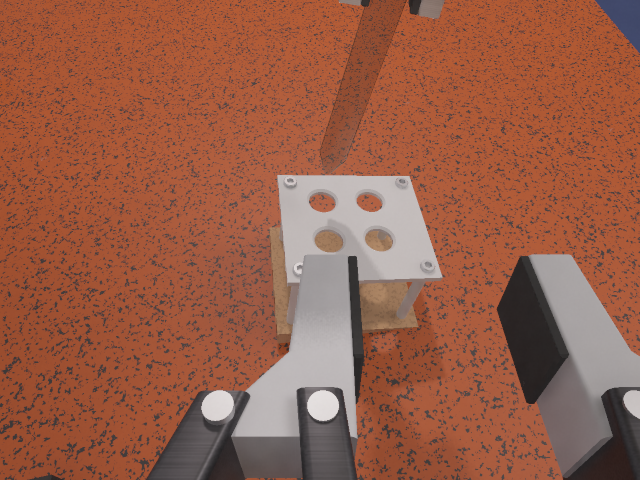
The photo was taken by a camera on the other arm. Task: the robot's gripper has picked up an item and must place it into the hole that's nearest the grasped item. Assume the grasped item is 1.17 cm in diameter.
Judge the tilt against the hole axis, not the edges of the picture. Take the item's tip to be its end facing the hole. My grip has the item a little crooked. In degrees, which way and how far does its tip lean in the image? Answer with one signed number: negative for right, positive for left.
6°

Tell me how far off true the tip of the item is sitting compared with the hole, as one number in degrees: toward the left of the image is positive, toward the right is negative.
6°
